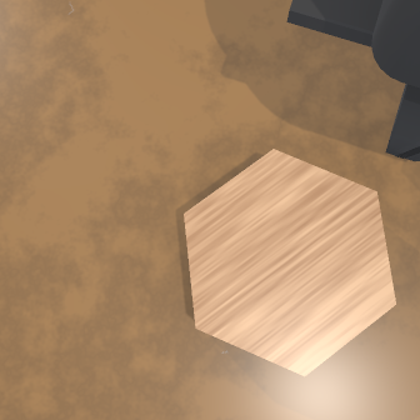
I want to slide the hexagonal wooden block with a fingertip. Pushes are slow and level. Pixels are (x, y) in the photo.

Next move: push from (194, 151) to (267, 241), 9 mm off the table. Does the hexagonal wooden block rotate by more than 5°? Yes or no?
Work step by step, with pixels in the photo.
In the photo, it goes mostly down.
The center of mass is at (284, 261).
The push's line passes through the center of mass.
Pushing down, through the center of mass, slides it with almost no turn.
Answer: No
